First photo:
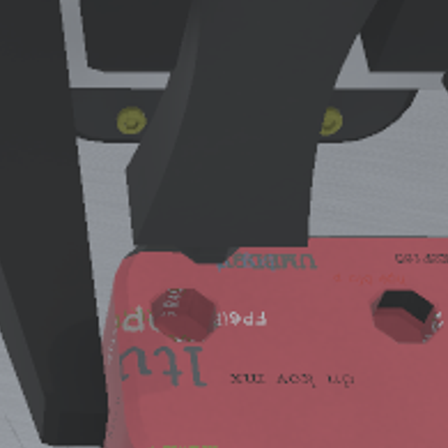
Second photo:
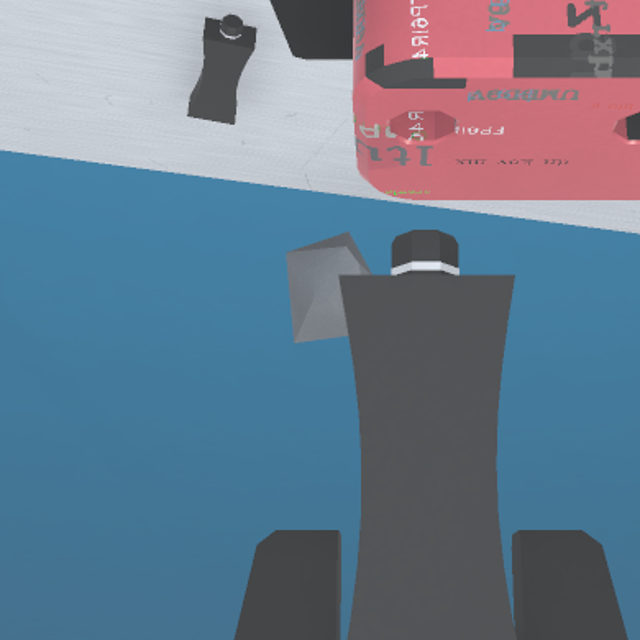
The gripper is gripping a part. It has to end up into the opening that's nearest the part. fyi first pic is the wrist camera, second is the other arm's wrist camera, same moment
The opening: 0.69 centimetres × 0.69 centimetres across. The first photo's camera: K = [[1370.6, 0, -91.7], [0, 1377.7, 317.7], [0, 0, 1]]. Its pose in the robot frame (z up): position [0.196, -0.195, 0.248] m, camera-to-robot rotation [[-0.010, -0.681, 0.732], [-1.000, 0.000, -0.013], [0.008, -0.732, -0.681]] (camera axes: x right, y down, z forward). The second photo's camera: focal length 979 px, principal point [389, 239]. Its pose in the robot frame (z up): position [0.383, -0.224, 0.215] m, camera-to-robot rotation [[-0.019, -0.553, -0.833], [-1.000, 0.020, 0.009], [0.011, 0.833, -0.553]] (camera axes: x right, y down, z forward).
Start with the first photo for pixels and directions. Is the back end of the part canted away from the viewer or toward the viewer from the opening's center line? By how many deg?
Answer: 0 deg
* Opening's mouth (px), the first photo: [185, 313]
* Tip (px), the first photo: [205, 241]
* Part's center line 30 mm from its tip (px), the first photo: [268, 15]
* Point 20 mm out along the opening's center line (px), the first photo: [218, 193]
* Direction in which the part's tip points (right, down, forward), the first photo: [0.01, 0.57, 0.82]
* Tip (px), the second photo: [424, 240]
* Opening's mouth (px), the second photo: [422, 127]
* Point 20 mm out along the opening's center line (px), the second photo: [425, 311]
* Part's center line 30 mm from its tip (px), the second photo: [428, 555]
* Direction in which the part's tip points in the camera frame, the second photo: [0.00, -0.93, 0.36]
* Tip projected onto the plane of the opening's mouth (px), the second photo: [422, 127]
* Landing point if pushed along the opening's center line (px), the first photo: [185, 313]
